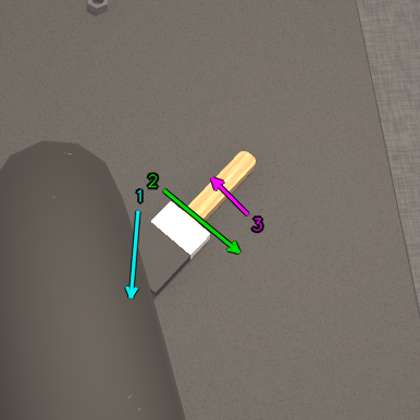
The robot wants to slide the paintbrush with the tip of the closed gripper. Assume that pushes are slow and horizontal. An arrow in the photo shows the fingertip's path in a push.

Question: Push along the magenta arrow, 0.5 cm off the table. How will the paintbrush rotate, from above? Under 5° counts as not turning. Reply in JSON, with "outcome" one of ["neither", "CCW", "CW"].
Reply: {"outcome": "CCW"}
